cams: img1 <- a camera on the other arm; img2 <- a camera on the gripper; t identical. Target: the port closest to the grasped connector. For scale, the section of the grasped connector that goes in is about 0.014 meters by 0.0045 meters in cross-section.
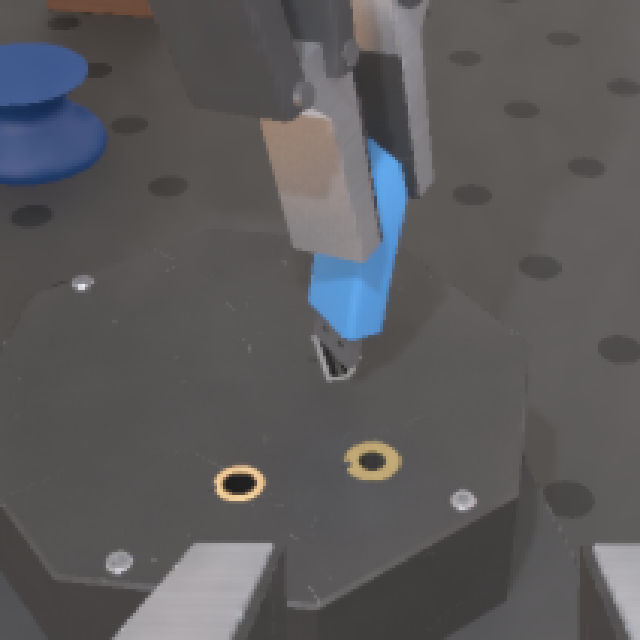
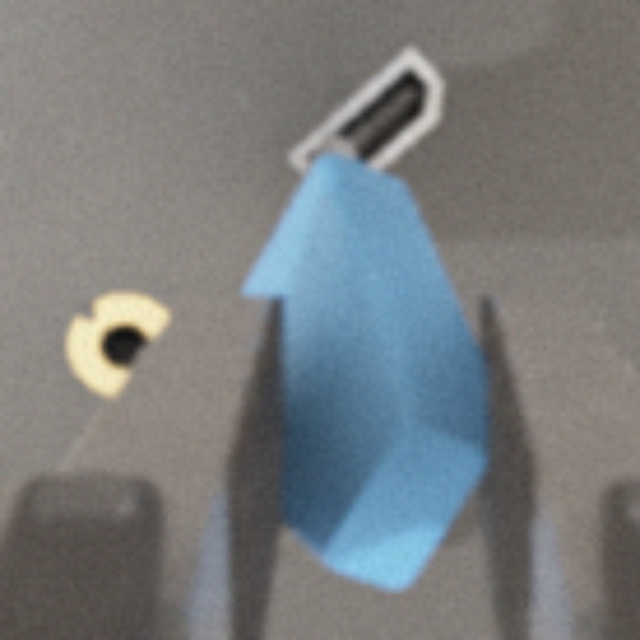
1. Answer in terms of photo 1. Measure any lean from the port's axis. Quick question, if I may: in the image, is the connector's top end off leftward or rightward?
It is off 8° rightward.

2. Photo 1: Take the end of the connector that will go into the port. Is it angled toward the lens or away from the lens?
Toward the lens

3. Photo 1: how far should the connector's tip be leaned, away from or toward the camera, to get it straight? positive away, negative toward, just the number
+2°

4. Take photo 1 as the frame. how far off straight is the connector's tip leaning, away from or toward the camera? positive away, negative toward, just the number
-2°

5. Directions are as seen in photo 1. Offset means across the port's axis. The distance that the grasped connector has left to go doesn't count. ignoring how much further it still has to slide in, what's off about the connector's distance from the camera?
it's too close

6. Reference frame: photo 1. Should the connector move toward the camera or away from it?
away

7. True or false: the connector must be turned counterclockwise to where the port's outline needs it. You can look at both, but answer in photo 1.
False

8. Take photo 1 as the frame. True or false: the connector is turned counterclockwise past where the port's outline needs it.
True

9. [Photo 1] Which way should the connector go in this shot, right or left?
It should go left.

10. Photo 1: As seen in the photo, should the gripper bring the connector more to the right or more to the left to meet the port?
It should bring it more to the left.
